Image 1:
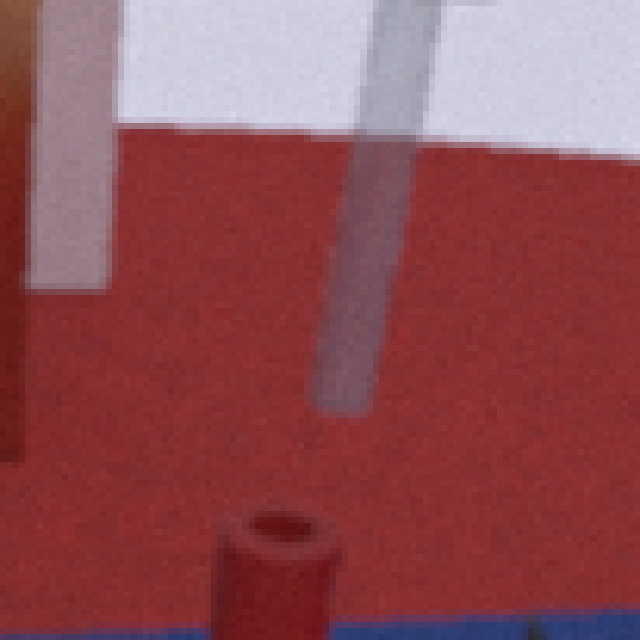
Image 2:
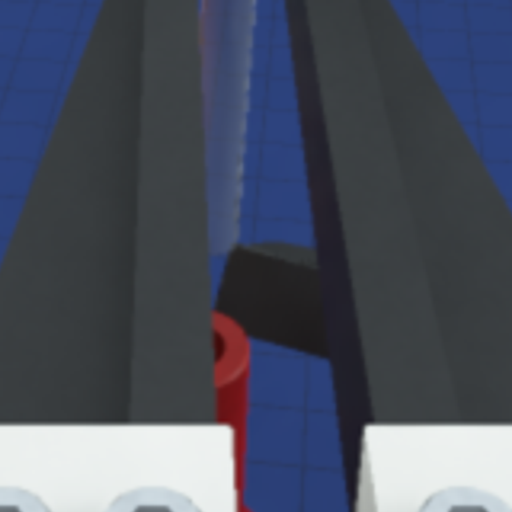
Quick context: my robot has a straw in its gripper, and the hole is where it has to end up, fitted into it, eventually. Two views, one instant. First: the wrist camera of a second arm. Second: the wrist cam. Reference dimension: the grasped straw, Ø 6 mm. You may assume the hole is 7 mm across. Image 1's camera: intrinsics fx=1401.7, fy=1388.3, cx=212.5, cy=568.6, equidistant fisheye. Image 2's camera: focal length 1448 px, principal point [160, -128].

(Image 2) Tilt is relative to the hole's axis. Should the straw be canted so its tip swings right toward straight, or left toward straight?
Right
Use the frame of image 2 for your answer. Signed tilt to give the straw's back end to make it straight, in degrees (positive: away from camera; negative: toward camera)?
-2.2°
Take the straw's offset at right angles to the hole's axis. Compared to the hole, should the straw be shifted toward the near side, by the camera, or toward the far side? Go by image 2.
Toward the near side, 3.7 mm.
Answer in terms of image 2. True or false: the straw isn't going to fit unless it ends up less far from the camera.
True
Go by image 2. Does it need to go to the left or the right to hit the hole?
left
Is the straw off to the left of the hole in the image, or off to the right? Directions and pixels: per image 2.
It's off to the right.
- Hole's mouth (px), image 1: [281, 527]
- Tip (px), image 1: [338, 403]
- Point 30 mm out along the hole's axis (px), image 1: [314, 245]
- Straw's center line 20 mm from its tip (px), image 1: [373, 209]
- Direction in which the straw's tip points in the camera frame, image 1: [-0.13, 0.86, 0.50]
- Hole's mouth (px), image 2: [197, 346]
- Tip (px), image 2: [212, 238]
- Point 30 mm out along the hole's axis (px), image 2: [201, 157]
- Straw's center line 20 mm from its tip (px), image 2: [221, 103]
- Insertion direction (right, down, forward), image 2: [0.00, 0.87, 0.49]
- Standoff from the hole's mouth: 14.3 mm
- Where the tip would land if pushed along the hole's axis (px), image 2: [210, 323]
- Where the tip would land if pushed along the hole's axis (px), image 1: [321, 532]
